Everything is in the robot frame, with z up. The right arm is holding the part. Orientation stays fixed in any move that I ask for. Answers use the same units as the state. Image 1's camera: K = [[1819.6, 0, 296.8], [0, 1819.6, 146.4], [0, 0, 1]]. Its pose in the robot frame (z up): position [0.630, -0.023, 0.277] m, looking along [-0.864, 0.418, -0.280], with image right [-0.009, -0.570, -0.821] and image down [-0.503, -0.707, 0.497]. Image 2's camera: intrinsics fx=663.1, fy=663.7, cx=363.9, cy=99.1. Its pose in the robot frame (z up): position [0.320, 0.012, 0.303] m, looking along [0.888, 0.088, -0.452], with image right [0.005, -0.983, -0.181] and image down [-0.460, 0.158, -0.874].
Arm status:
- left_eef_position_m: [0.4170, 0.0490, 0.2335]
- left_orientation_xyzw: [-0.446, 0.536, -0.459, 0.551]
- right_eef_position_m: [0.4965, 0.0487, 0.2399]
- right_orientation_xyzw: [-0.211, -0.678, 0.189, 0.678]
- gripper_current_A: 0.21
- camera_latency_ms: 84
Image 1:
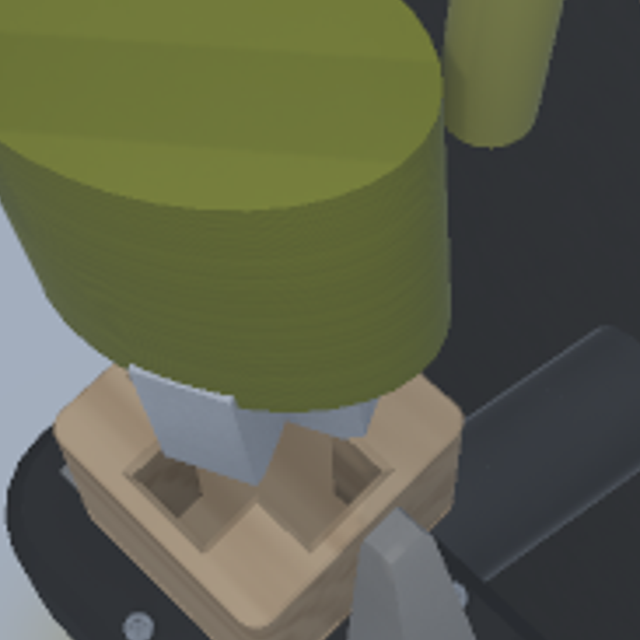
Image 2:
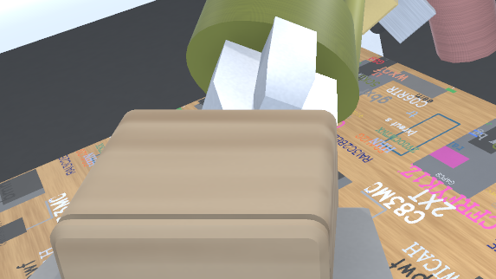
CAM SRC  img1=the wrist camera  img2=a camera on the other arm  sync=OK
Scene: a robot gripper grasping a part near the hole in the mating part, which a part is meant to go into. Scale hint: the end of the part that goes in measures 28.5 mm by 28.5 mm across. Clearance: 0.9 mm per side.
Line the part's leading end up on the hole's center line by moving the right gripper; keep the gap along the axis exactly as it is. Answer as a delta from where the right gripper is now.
[0.0000, 0.0026, 0.0005]
